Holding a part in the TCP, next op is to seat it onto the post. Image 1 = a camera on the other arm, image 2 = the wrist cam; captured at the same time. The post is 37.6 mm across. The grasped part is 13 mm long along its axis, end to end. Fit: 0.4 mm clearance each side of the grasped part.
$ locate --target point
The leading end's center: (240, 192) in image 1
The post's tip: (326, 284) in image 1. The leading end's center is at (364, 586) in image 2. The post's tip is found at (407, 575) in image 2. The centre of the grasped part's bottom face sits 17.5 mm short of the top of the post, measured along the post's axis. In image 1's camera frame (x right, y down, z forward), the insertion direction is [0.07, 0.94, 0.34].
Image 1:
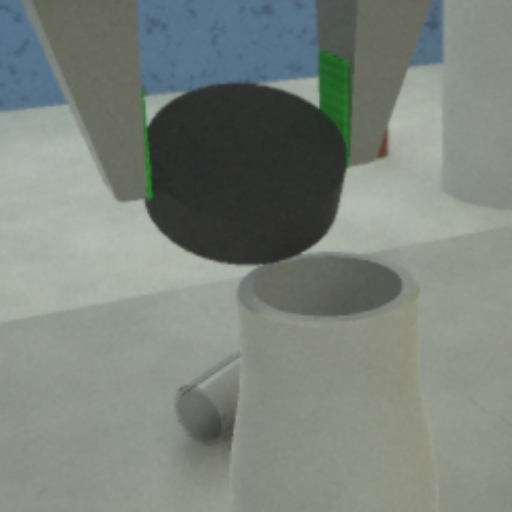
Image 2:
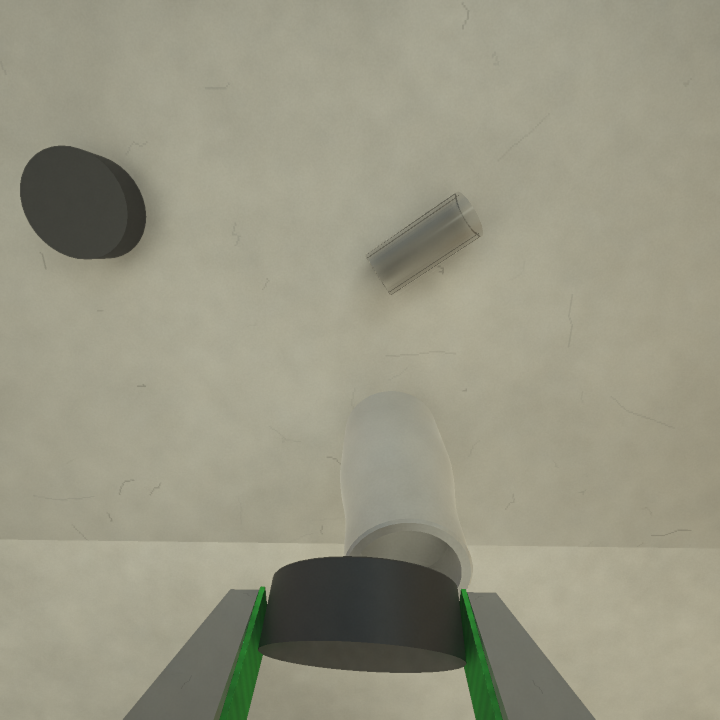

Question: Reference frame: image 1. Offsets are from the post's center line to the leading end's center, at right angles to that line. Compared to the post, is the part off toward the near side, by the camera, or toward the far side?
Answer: Toward the far side, 10.2 mm.

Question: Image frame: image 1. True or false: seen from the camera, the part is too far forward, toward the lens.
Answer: False

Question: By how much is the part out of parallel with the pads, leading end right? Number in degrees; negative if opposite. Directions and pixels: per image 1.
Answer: 2

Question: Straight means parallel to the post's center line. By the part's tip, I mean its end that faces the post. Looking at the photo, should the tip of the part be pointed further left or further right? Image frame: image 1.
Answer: It should be pointed further right.

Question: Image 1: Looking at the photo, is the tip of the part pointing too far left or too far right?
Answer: It's pointing too far left.

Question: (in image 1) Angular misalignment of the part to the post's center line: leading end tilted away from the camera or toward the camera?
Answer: away

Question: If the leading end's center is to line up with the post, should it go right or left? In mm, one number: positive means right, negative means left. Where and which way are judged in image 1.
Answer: 17.1
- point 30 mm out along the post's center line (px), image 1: (323, 144)
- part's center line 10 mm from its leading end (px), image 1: (244, 157)
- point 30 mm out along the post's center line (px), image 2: (422, 700)
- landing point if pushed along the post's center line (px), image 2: (365, 529)
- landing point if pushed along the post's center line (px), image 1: (245, 268)
